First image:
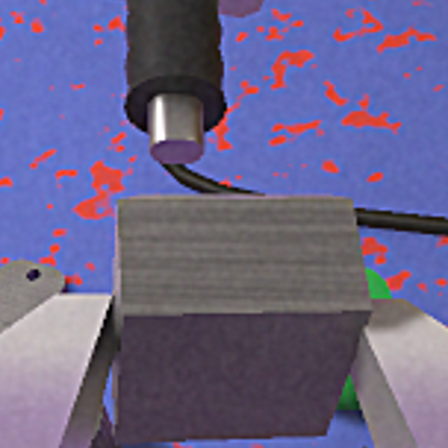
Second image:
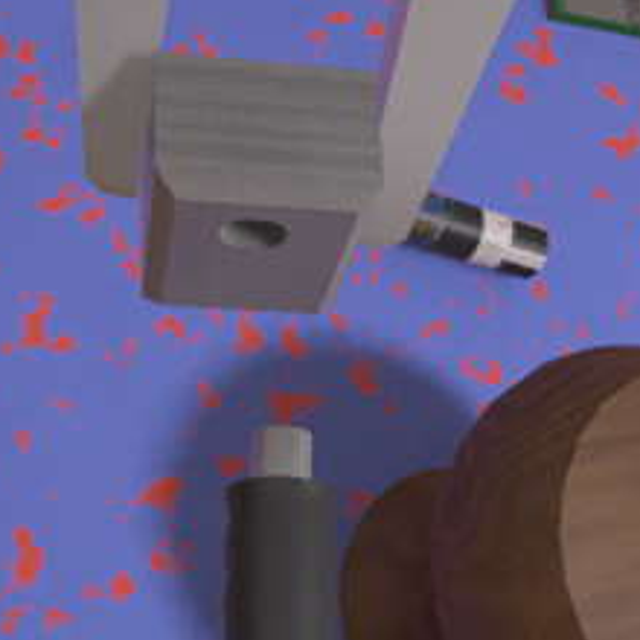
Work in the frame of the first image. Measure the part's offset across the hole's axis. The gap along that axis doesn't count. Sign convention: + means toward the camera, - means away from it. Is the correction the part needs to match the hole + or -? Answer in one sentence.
The correction is +.
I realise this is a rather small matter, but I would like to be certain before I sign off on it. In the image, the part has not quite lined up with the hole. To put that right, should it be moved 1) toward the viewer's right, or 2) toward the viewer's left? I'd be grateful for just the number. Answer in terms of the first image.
1
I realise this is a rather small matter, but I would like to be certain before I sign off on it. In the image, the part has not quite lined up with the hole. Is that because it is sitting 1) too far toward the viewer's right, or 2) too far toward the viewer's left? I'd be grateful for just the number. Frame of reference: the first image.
2
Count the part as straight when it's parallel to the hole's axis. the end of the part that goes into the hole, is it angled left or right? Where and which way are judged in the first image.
left
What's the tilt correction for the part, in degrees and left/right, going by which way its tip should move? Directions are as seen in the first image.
2° right
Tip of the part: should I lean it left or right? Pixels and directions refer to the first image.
Right.
